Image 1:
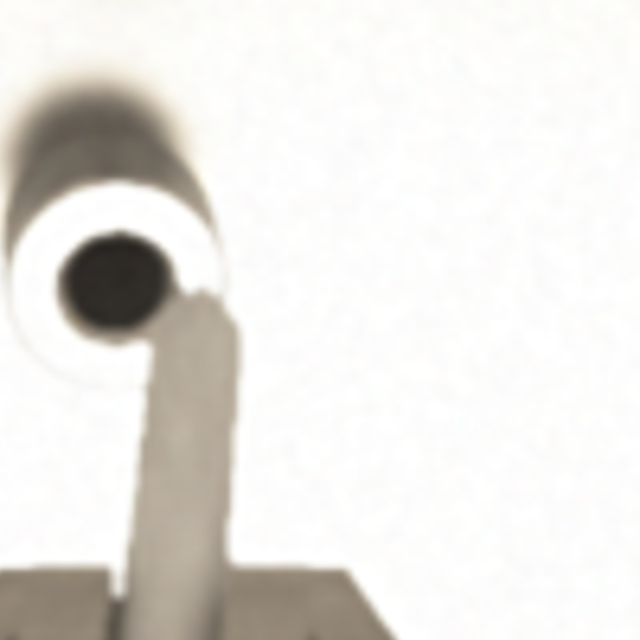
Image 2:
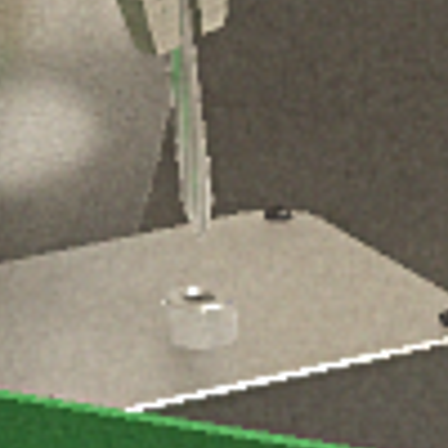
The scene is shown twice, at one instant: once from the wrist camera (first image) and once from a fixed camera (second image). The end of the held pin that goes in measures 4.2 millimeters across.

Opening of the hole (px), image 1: [117, 288]
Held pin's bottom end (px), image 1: [202, 287]
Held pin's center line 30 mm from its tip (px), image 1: [175, 579]
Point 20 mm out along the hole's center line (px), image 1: [143, 462]
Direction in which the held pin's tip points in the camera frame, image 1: [0.00, -0.34, 0.94]
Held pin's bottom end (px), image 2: [202, 241]
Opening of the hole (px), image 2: [199, 295]
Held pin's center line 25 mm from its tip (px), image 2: [183, 81]
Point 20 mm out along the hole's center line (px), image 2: [194, 164]
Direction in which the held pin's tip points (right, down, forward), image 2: [0.18, 0.90, 0.40]
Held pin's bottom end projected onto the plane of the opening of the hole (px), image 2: [204, 285]
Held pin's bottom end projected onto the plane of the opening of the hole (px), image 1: [191, 233]

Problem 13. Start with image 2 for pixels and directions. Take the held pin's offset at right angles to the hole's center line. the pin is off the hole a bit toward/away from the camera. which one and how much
away, 4 mm

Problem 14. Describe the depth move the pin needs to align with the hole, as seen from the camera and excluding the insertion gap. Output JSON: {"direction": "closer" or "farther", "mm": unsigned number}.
{"direction": "closer", "mm": 4}

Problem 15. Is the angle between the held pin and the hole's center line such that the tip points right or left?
Right

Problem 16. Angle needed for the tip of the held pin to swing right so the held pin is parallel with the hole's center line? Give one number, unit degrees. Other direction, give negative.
-4

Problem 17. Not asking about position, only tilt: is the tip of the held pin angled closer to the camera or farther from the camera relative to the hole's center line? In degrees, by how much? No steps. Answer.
Farther, 4°

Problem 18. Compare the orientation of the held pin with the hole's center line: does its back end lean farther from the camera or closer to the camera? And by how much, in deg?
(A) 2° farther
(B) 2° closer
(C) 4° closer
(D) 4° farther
C
